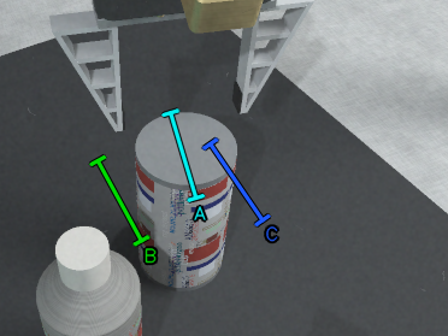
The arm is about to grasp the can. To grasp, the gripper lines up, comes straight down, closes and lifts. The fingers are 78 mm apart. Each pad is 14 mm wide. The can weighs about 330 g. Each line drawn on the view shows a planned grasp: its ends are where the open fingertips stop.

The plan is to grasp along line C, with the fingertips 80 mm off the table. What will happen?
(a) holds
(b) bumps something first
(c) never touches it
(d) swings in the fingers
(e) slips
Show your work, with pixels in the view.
Open fingertips: (210, 143) and (262, 220)
Way in: clear.
The fingers overlap it by 42 mm from their tips.
They meet a corner or a slope.
That's too steep for friction to hold.
Answer: e
